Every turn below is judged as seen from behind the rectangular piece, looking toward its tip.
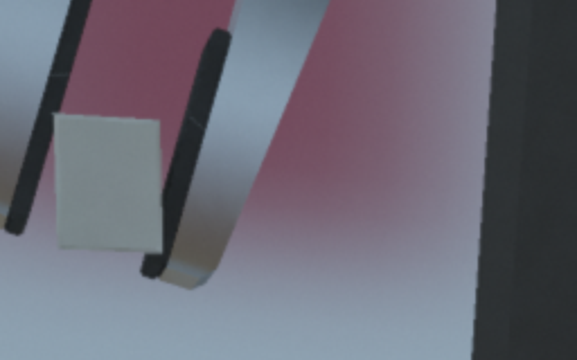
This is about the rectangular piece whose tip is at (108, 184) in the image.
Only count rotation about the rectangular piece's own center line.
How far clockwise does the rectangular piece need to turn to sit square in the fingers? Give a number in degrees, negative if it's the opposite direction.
-17
